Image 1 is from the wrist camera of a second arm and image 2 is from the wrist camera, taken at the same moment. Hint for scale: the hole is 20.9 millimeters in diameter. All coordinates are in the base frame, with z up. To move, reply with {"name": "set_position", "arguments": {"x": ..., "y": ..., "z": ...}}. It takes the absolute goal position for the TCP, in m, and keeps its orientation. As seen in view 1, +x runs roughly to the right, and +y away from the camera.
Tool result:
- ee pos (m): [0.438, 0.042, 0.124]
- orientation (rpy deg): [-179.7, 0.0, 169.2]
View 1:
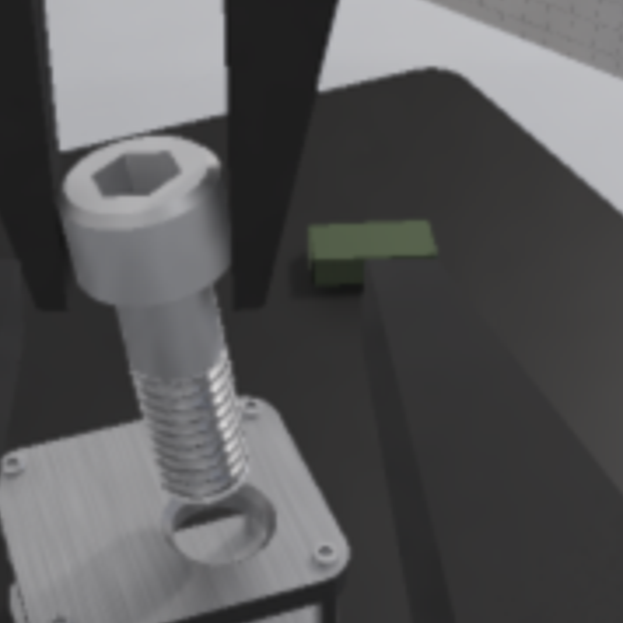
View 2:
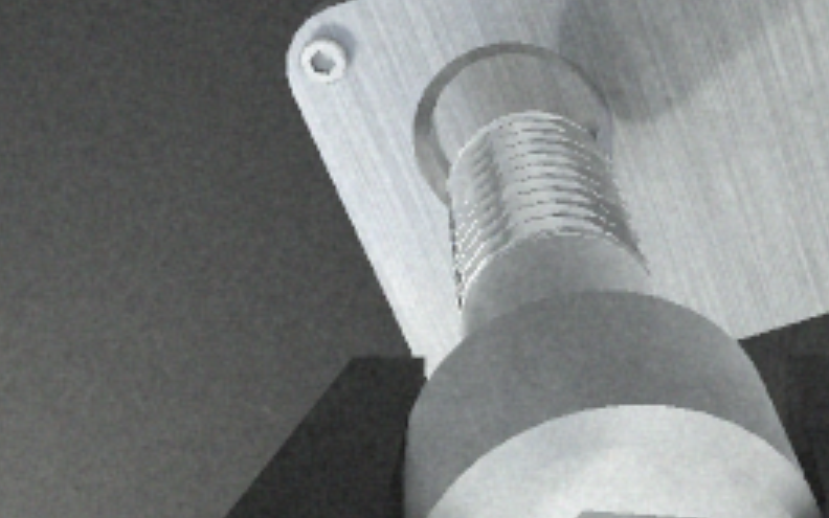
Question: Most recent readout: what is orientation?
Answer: [-179.7, 0.0, 169.2]
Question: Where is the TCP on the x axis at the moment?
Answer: 0.438 m
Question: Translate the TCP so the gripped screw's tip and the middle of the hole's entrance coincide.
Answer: {"name": "set_position", "arguments": {"x": 0.440, "y": 0.040, "z": 0.111}}
